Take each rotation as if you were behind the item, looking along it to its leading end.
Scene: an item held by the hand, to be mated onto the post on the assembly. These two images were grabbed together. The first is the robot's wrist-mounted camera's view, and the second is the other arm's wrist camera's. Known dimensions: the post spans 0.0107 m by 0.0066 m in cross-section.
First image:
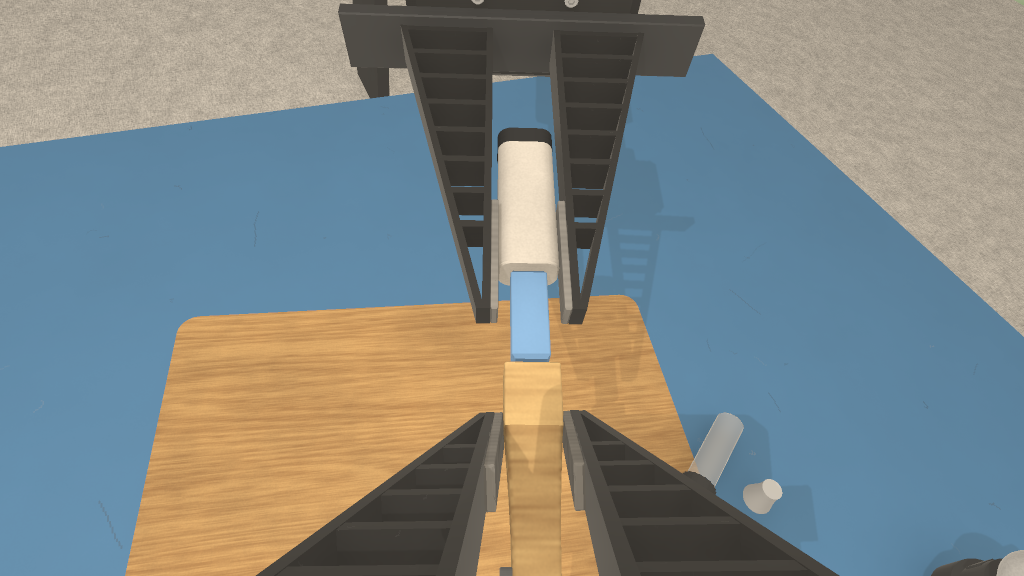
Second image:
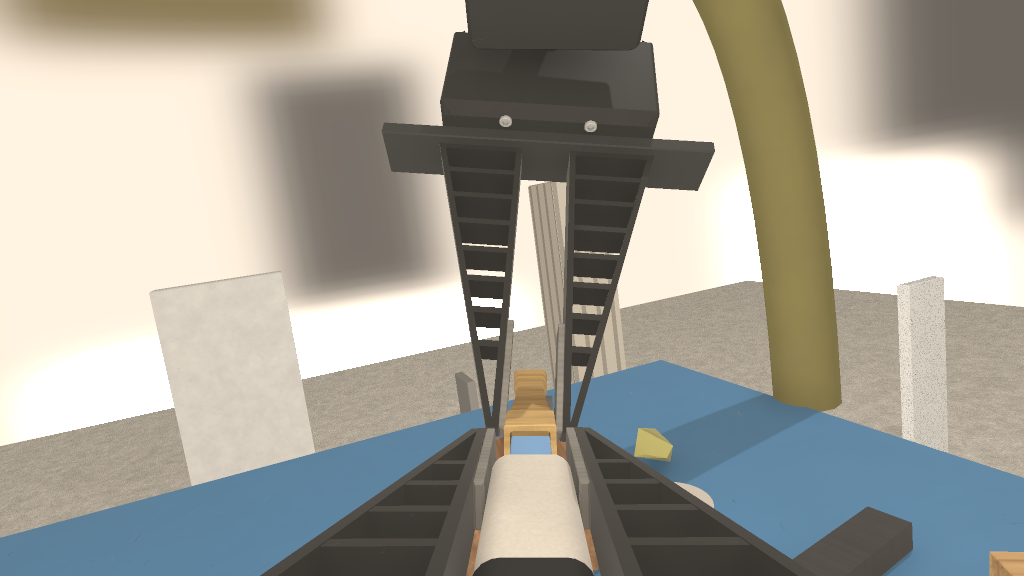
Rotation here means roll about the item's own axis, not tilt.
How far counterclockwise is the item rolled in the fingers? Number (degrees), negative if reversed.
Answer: -5
